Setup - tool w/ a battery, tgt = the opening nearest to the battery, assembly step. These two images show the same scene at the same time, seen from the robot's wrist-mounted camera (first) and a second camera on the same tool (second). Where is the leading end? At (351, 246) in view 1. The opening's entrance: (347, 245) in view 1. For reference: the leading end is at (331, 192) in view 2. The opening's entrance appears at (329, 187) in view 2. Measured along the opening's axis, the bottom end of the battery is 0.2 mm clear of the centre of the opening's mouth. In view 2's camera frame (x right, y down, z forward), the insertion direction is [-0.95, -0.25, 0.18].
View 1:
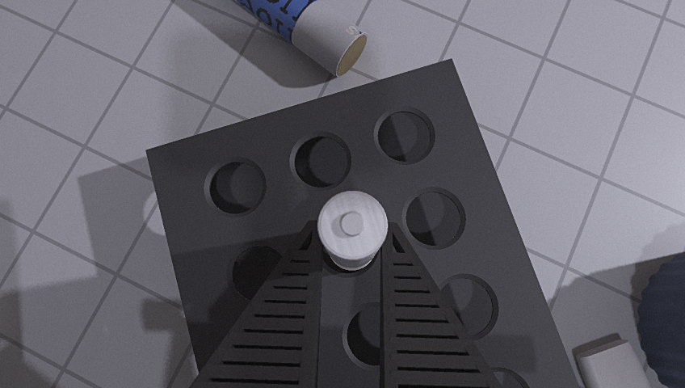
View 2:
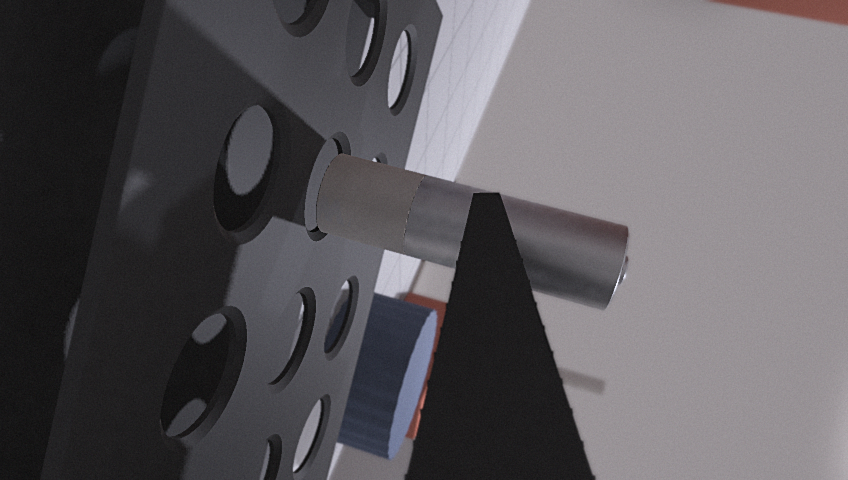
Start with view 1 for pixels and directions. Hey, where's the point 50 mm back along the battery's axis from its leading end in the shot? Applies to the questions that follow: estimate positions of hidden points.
(352, 224)
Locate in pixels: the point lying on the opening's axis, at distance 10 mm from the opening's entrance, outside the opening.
(346, 241)
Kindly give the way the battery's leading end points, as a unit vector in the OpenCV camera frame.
[0.02, 0.19, 0.98]
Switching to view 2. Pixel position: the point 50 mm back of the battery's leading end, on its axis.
(617, 268)
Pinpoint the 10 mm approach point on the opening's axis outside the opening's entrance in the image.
(383, 200)
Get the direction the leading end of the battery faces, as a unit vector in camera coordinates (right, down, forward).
[-0.95, -0.26, 0.18]
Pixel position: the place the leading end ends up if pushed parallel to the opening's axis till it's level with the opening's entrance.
(330, 192)
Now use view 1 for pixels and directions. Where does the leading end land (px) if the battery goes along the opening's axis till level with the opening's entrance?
(351, 246)
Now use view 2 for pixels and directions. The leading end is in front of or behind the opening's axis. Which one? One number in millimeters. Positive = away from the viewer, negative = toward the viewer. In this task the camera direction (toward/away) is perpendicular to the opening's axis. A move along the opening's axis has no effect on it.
1
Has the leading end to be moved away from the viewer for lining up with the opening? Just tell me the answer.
No
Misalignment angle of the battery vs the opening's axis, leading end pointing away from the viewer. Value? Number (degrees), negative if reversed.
0.1
